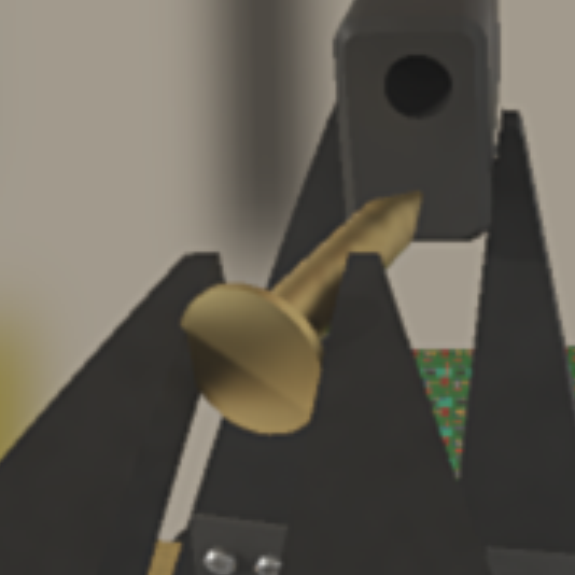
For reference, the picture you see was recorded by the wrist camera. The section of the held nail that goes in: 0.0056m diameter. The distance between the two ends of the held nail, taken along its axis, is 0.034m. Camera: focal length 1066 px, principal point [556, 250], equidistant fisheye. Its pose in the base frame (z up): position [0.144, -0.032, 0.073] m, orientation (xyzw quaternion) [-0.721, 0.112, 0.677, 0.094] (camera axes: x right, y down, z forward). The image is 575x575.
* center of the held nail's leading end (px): [418, 194]
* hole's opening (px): [417, 86]
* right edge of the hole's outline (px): [451, 94]
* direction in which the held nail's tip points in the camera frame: [0.26, -0.40, 0.88]
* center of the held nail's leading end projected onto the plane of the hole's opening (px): [424, 167]
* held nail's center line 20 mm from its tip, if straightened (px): [398, 302]

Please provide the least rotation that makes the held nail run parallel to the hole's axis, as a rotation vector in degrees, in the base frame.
[12, 11, -5]

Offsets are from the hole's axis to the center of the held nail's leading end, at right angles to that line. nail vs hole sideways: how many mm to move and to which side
2.5 mm, left

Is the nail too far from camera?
Yes

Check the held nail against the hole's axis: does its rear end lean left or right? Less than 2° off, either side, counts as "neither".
left

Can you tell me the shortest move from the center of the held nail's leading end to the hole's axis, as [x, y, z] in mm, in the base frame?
[6.6, 6.2, 0.3]
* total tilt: 17°
